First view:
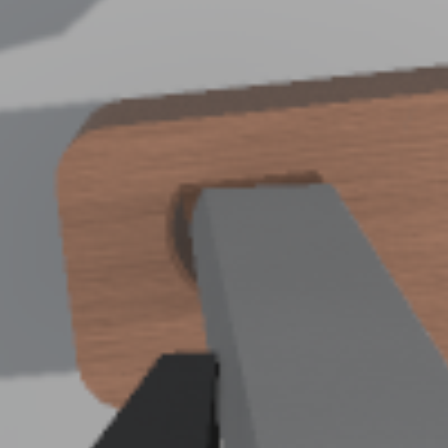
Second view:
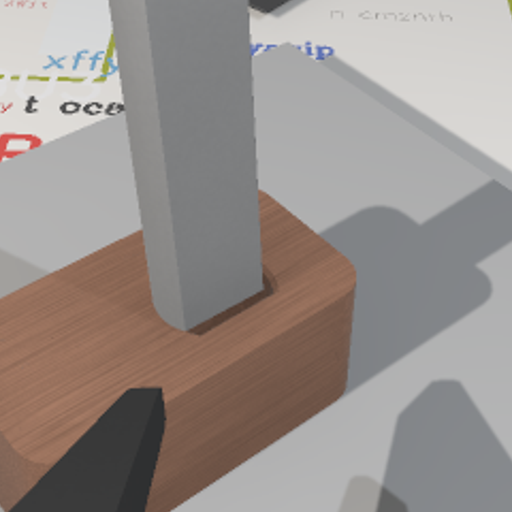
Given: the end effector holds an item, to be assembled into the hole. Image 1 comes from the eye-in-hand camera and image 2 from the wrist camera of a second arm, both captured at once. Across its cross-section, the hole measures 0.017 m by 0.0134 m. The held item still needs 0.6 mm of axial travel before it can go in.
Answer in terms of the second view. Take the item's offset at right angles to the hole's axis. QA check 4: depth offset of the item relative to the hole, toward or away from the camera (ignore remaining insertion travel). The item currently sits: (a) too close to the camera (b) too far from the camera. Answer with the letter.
a

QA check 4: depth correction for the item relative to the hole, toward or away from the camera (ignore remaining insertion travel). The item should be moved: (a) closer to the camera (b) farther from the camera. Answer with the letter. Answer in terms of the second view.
b

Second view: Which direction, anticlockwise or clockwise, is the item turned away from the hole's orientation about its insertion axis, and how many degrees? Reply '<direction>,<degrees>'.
clockwise,4

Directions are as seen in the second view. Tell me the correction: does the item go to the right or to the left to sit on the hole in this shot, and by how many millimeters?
To the right, 1.4 millimeters

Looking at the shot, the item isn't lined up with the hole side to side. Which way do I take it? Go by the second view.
Right

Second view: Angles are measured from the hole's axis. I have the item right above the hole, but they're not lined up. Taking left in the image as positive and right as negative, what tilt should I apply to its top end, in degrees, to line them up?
-3°

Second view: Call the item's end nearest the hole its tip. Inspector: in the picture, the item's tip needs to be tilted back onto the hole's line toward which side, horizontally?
Left

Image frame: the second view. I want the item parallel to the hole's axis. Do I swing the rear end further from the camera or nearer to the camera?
further

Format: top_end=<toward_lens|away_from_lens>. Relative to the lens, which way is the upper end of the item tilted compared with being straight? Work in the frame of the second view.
top_end=toward_lens
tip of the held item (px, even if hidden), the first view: (268, 229)
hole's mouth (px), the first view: (252, 229)
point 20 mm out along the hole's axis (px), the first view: (251, 269)
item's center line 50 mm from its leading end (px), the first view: (311, 343)
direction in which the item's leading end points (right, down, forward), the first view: [-0.02, -0.04, 1.00]
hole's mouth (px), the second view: (217, 291)
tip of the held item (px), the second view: (208, 293)
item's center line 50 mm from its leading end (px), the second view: (180, 11)
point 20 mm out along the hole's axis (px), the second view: (215, 190)
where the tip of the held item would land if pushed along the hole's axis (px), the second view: (208, 296)
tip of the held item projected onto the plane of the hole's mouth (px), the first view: (268, 228)

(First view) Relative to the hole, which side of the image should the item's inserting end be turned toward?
Right

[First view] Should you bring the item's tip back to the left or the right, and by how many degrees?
The right, 3°

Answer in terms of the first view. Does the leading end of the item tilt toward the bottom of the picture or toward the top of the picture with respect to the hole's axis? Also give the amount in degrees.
0°
